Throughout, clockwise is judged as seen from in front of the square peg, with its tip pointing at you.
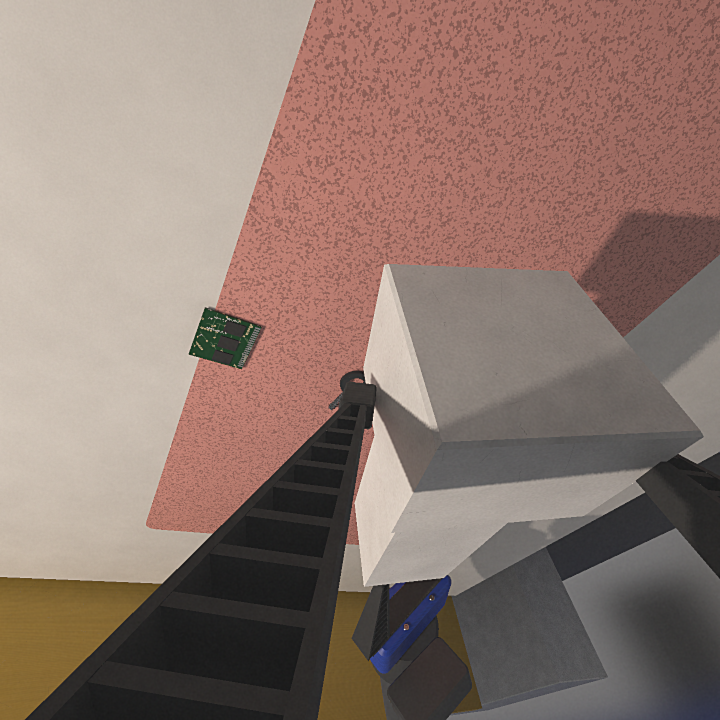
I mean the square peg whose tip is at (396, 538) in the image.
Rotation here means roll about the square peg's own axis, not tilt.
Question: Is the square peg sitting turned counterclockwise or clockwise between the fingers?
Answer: clockwise
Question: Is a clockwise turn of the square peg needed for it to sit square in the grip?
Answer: no
